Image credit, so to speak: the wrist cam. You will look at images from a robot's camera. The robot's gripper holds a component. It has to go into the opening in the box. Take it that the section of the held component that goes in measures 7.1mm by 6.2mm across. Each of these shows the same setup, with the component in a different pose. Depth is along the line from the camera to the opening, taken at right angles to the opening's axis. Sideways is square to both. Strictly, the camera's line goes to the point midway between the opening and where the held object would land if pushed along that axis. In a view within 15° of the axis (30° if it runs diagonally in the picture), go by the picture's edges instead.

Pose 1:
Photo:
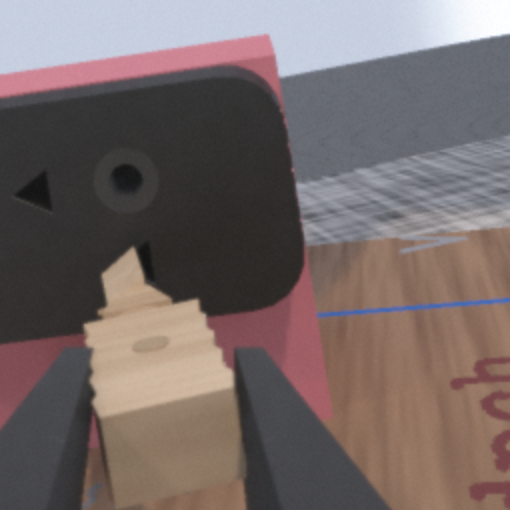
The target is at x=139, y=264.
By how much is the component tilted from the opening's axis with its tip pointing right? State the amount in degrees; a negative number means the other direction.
-10
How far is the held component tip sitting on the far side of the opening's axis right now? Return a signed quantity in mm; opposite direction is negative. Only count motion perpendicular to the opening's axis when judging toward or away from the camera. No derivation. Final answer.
0.0
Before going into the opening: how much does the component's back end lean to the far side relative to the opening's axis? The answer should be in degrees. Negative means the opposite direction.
-6
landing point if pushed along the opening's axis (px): x=128, y=260
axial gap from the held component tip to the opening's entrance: 4.6 mm

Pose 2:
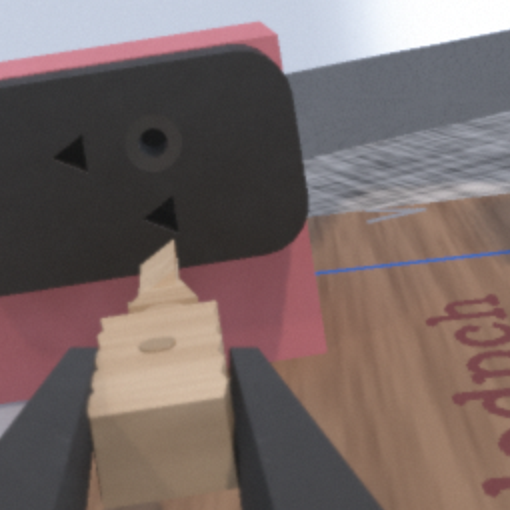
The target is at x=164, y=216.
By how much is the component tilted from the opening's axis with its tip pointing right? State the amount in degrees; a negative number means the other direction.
0
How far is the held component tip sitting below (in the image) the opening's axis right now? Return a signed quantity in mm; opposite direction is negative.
0.0
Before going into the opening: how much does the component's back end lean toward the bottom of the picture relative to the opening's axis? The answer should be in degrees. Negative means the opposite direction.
0
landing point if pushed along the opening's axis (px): x=164, y=216
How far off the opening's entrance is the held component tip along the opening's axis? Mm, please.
Hard to tell when looking along the axis: probably 22 to 44 mm. A side view would settle it.

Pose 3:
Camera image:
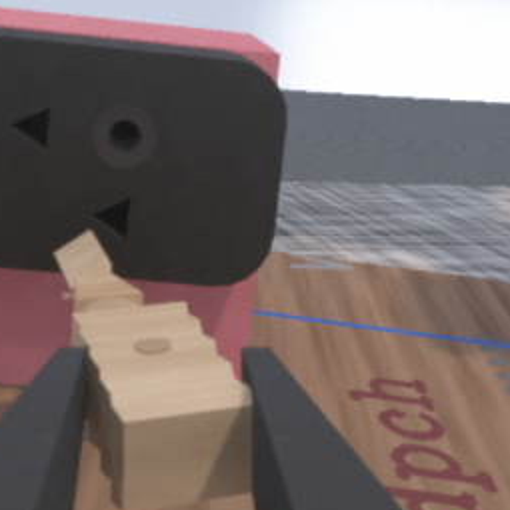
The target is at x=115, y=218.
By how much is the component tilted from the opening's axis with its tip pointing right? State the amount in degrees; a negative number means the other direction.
-12
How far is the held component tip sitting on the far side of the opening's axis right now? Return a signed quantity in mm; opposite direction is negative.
2.6
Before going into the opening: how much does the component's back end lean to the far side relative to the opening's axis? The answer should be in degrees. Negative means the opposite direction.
2
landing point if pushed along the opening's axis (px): x=79, y=232
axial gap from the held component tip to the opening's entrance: 10.3 mm

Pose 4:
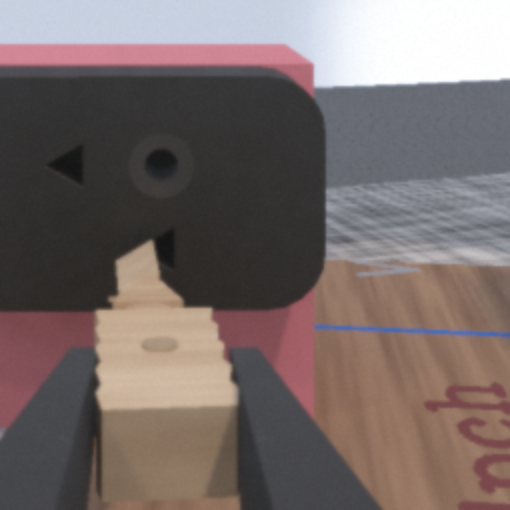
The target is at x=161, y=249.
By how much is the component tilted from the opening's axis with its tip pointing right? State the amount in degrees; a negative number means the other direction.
-3
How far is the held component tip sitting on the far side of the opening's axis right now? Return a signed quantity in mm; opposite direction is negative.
0.2
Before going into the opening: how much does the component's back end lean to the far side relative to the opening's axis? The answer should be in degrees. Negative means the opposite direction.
0
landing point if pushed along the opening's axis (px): x=140, y=251
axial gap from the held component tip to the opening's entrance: 4.9 mm

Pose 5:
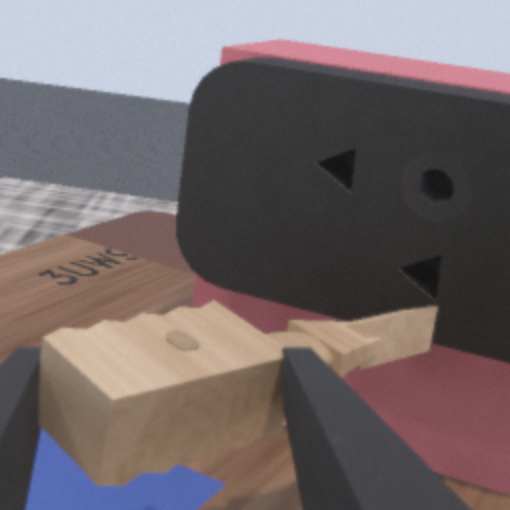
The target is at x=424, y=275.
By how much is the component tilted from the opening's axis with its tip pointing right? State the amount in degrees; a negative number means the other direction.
25
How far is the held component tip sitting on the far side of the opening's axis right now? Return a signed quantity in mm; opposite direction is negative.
2.4
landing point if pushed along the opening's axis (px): x=435, y=298
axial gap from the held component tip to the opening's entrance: 13.3 mm

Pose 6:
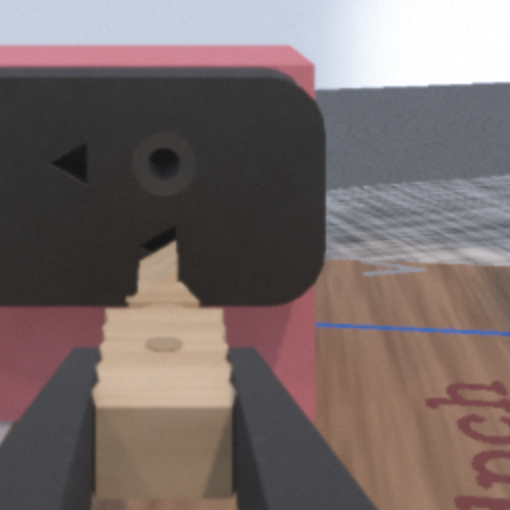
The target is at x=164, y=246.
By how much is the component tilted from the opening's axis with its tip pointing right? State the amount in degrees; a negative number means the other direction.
0
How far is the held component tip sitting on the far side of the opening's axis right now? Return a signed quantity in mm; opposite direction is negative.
0.0
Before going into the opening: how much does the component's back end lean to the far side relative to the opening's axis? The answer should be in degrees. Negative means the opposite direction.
0
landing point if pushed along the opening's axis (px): x=164, y=246
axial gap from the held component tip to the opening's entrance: 8.3 mm

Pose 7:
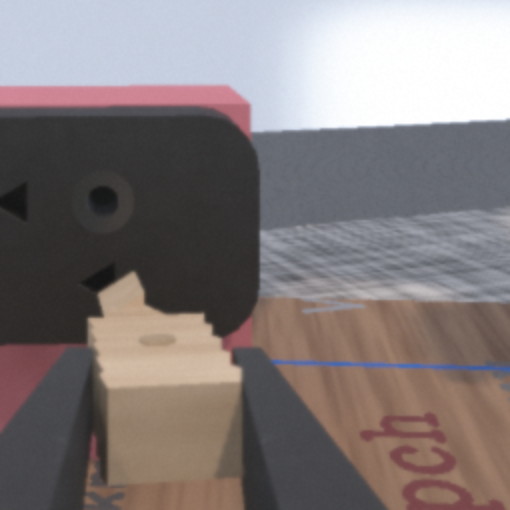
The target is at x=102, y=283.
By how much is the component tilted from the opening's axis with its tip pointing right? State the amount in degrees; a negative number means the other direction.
-5
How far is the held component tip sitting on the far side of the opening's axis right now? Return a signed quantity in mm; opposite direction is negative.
-2.2
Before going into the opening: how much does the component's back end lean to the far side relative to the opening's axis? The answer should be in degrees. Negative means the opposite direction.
-4
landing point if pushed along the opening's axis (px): x=121, y=271
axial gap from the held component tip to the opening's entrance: 13.1 mm
